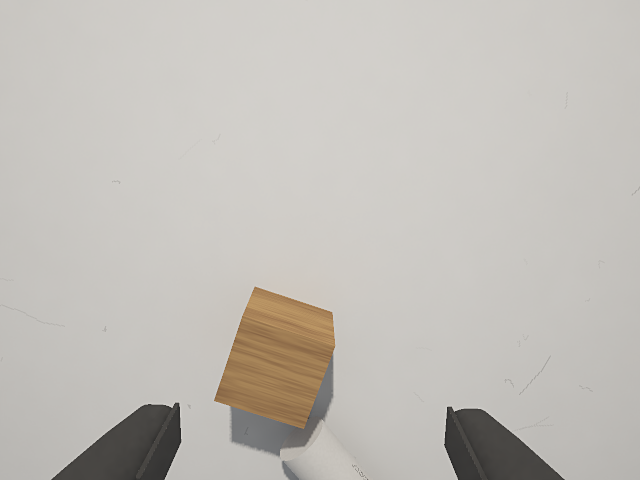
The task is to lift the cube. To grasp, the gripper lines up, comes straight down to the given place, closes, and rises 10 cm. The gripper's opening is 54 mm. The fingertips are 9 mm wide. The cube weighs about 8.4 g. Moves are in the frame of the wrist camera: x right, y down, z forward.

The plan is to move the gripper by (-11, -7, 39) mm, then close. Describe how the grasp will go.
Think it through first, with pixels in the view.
Open fingertips: (181, 345) and (372, 348)
Their height above the table: 8 mm
Way in: clear.
The fingers overlap it by 16 mm from their tips.
Width at the pads: 27 mm
Once gripped, the pads press on it about 10° from head-on.
Weight: about 8.4 g
Center of mass: (277, 353), 0 mm horizontally from the middle of where it's gripped
The pads can hold that.
Answer: It's held firmly, and lifts cleanly.
